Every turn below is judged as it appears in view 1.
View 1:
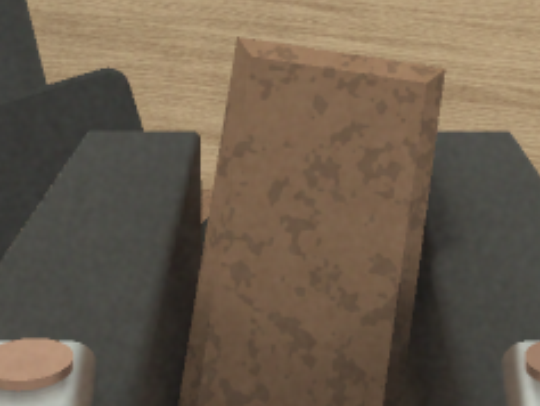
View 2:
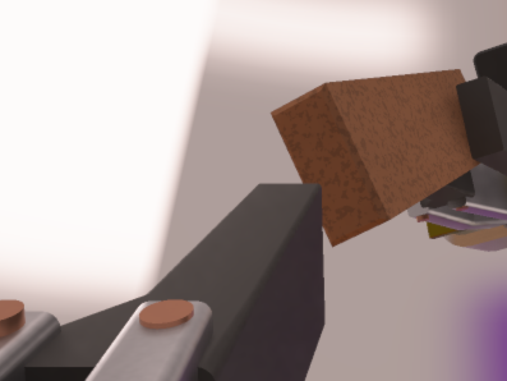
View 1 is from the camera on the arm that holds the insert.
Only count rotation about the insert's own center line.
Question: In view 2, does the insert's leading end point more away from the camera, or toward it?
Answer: Toward
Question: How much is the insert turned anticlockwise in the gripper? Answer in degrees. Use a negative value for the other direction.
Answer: -9
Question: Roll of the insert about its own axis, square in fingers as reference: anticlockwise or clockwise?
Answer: Clockwise
